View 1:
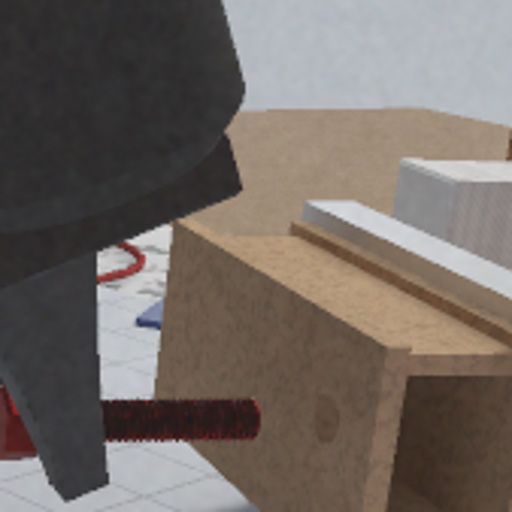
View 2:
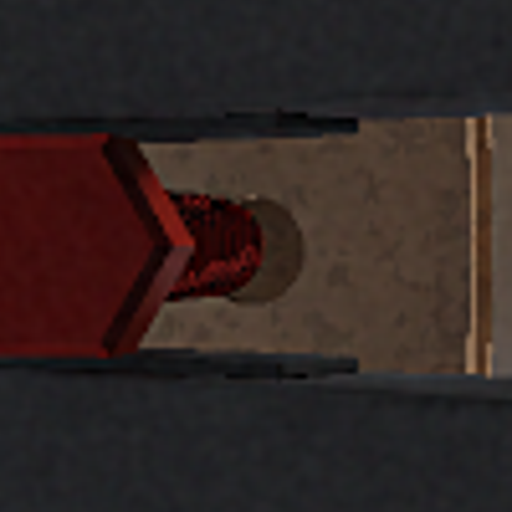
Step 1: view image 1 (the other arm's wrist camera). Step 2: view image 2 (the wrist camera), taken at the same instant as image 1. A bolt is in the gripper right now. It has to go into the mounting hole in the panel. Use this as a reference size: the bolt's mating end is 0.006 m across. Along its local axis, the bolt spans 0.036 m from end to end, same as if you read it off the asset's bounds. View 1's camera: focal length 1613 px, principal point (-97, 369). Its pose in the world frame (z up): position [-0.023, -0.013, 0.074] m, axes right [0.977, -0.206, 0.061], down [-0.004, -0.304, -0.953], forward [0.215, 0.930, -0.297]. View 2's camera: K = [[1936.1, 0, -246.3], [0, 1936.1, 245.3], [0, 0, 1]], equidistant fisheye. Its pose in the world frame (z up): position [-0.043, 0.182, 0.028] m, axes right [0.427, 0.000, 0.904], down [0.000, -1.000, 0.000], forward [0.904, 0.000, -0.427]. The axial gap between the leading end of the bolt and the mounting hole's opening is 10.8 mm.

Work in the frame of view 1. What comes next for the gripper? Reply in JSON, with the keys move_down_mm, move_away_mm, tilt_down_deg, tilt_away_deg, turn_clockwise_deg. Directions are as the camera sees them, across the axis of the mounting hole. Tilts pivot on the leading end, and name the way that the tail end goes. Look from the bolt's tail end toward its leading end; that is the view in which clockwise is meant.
{"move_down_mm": 0.1, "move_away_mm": -0.3, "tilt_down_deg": 0, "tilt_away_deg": 0, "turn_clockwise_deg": 0}
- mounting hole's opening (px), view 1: (325, 419)
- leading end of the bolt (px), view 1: (252, 419)
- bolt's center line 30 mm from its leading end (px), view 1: (43, 421)
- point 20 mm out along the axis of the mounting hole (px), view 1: (190, 420)
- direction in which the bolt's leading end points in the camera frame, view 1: [0.98, 0.00, 0.21]
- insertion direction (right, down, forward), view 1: [0.98, 0.00, 0.21]
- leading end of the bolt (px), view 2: (218, 246)
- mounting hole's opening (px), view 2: (250, 250)
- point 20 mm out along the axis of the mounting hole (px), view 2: (185, 251)
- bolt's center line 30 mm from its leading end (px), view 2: (85, 245)
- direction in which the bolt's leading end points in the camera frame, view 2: [0.43, 0.00, 0.90]
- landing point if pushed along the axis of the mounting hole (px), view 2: (251, 246)
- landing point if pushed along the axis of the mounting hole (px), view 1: (324, 418)
